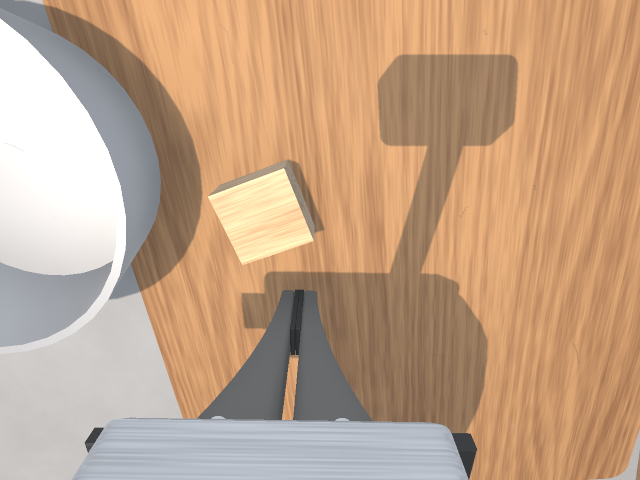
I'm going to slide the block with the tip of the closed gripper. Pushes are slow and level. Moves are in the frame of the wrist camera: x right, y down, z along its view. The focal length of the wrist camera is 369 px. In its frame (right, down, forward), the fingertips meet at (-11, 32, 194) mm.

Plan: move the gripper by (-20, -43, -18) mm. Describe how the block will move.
It slides, and turns clockwise by about 20° (seen from above).

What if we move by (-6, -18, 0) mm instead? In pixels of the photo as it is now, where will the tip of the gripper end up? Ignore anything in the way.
(288, 267)

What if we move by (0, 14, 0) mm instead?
(299, 328)

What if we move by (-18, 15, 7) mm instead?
(266, 325)
